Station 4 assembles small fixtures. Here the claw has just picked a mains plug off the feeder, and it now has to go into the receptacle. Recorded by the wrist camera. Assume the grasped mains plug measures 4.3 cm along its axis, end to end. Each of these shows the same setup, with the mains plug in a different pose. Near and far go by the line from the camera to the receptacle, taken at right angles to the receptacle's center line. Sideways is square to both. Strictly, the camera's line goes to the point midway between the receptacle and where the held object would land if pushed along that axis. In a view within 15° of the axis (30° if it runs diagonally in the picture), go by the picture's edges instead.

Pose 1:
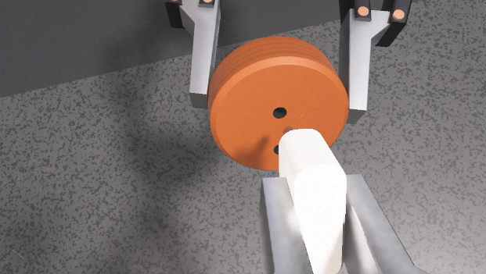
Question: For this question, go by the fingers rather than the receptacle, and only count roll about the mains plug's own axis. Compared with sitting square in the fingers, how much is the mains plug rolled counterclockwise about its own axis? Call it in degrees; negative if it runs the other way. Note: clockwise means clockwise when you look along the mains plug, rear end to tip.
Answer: 4

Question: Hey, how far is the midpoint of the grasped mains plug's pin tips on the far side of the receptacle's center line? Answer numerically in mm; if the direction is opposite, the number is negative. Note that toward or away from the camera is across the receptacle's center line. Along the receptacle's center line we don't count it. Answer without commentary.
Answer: -2.3

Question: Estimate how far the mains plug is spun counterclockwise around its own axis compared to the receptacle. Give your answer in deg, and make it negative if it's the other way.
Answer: -2

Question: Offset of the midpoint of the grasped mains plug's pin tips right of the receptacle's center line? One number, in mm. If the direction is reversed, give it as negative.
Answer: 0.7
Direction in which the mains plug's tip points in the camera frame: [-0.05, -0.34, 0.94]

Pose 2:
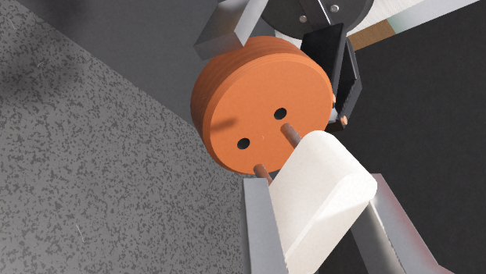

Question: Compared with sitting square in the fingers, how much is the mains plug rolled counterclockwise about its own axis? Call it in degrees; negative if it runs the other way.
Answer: -31

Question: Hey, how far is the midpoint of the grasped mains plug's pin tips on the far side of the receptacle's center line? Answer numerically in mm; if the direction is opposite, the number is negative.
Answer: -2.0

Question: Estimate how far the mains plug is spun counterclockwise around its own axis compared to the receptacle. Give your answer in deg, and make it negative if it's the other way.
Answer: 22

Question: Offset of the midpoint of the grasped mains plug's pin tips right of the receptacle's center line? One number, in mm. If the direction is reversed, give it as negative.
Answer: -1.4
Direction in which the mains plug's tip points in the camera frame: [-0.27, -0.43, 0.86]

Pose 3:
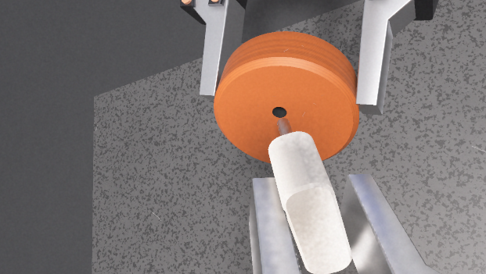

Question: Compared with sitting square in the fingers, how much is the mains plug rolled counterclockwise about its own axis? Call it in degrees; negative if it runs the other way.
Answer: 19

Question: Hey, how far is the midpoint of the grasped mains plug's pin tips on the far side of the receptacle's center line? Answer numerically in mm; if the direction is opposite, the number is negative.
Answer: -5.6

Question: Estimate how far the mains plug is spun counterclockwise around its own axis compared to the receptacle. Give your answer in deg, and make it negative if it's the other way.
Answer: -3

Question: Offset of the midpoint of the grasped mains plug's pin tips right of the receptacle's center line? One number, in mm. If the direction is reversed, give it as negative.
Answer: 1.6
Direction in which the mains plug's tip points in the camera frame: [-0.06, -0.52, 0.85]

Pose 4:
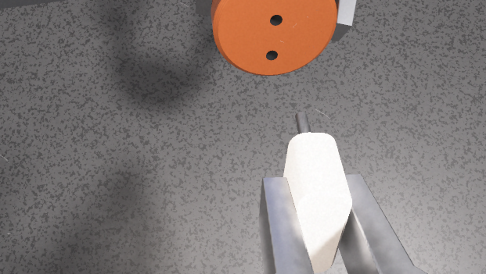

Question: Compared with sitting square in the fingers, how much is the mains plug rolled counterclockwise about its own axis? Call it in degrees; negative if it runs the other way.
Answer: 0

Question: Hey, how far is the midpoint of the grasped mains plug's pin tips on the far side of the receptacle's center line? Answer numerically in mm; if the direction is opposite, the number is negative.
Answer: 5.1

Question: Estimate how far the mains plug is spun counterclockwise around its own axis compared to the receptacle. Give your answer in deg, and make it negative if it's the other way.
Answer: 1

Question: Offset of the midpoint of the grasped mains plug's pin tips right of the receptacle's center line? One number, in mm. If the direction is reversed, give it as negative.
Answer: -2.3
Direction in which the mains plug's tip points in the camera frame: [0.01, -0.61, 0.79]

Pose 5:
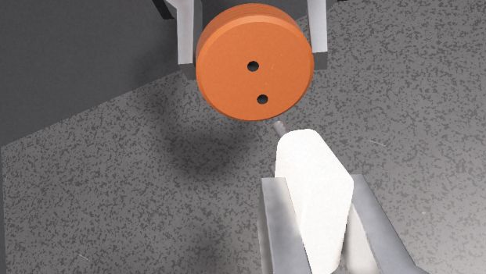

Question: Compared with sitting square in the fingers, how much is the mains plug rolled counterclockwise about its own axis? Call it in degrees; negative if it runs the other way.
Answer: 0

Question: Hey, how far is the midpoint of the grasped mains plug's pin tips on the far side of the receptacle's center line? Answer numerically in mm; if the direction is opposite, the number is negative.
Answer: -2.3

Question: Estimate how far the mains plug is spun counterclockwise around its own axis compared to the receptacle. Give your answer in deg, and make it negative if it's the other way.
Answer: -17
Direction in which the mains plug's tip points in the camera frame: [-0.20, -0.44, 0.88]

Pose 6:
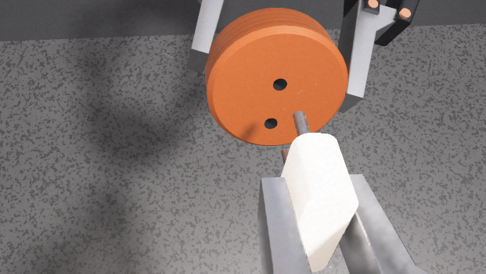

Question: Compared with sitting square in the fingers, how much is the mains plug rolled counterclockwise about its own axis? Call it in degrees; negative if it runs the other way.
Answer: -6

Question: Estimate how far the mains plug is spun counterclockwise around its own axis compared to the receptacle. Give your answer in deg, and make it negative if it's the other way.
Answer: 1

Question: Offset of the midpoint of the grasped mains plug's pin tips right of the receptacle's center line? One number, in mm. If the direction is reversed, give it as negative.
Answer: 2.7
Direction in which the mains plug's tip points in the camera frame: [-0.04, -0.62, 0.78]

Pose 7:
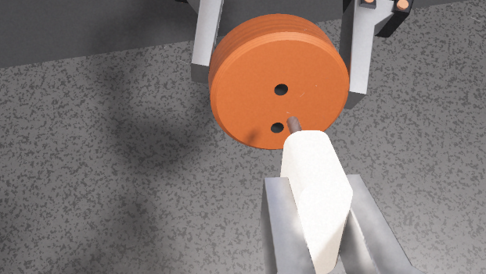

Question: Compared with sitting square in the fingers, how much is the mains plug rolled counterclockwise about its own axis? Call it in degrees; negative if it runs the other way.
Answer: 0

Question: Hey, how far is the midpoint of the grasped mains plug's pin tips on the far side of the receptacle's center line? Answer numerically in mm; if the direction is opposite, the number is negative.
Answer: 0.0

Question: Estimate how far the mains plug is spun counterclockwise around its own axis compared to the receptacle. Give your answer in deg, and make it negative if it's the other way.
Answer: 0

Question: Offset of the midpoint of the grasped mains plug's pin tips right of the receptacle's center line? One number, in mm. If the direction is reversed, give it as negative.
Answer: 0.0
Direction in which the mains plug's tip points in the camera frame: [-0.06, -0.52, 0.85]

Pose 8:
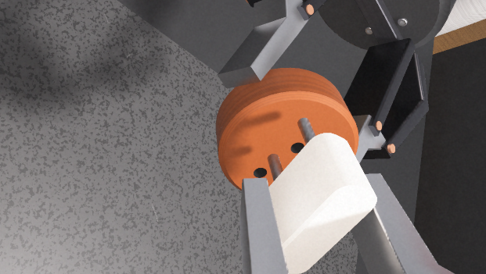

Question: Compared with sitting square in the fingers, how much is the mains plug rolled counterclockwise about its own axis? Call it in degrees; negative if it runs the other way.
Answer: -31

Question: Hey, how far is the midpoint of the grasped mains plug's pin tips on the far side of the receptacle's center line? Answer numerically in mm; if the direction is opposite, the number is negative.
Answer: -16.1

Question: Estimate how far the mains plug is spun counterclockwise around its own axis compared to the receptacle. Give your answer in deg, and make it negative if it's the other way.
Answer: 17

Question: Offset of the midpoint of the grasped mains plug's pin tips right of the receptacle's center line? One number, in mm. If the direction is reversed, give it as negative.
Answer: 5.5
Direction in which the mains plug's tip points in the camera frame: [-0.09, -0.54, 0.84]
